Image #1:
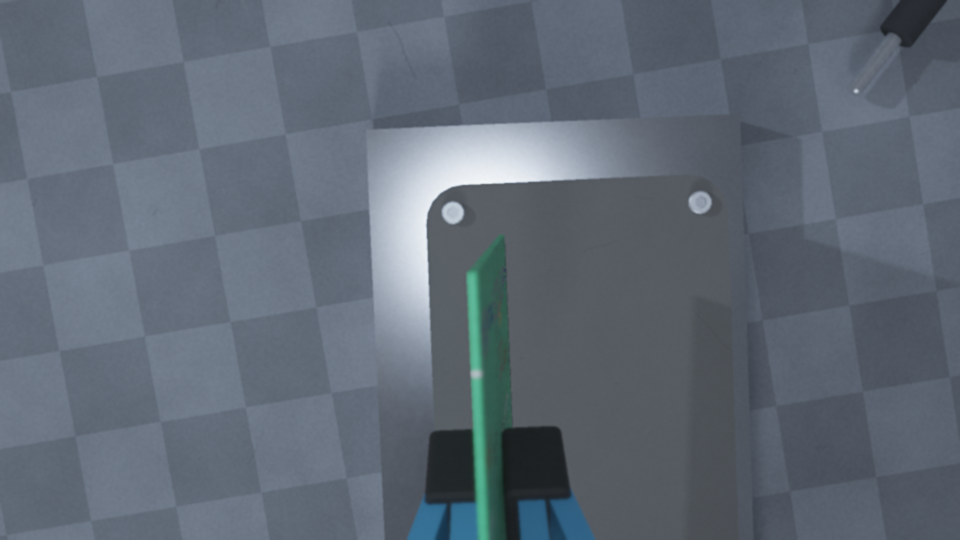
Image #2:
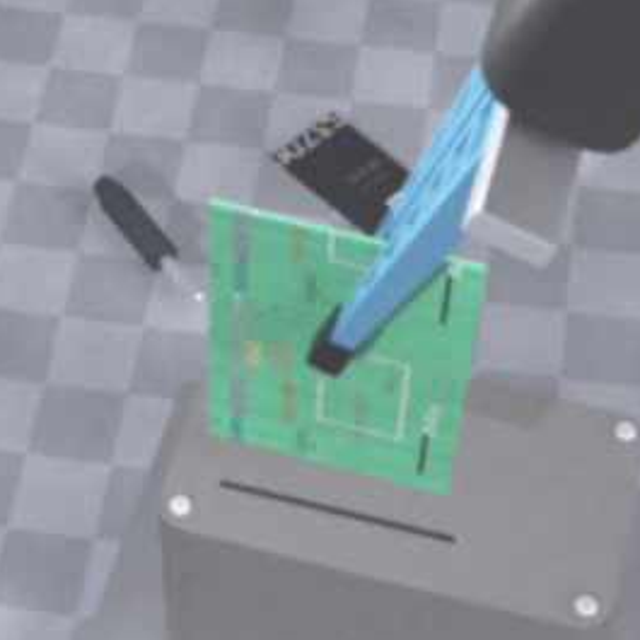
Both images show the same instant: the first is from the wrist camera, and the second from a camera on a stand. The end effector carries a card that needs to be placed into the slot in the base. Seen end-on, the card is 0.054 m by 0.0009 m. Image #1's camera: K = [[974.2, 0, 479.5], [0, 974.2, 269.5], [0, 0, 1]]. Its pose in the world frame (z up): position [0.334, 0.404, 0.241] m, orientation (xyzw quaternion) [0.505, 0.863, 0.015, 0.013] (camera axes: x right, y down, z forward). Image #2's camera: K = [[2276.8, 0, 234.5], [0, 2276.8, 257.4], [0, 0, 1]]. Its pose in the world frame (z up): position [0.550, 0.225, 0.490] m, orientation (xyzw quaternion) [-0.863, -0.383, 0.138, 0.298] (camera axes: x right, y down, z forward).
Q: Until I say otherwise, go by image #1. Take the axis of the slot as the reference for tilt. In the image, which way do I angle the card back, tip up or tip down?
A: Tip down

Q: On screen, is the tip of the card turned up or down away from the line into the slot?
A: up

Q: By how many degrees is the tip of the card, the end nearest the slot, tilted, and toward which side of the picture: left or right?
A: 3° to the right

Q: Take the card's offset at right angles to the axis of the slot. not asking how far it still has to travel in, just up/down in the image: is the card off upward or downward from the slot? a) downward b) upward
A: b

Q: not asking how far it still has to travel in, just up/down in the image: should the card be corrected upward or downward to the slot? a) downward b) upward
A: a

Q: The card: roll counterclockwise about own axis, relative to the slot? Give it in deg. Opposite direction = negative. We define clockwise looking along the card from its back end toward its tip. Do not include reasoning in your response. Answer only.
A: 0

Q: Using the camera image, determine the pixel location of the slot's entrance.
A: (506, 384)

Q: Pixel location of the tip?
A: (508, 387)

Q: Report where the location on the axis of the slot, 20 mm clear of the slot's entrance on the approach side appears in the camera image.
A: (508, 402)

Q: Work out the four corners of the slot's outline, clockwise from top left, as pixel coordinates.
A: (495, 247), (505, 246), (516, 520), (506, 520)

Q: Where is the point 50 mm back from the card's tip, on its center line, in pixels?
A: (498, 464)

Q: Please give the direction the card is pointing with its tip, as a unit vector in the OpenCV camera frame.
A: [0.05, -0.07, 1.00]

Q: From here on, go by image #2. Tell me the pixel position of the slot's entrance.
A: (335, 510)

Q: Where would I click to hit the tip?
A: (327, 462)

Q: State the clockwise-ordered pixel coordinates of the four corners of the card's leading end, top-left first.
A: (216, 431), (441, 490), (440, 493), (215, 435)

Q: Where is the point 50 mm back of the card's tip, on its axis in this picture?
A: (337, 337)

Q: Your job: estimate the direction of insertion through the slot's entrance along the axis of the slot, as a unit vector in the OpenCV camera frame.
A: [0.01, 0.62, 0.78]

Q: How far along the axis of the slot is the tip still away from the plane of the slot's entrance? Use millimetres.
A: 18.8 mm

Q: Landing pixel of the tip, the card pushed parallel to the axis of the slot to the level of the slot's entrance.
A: (325, 507)

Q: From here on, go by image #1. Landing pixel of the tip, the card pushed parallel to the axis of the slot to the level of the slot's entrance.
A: (506, 372)

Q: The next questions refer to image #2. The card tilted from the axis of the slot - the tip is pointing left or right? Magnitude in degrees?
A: left, 1°

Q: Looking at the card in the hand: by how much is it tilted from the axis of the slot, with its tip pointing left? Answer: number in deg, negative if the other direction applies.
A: +1
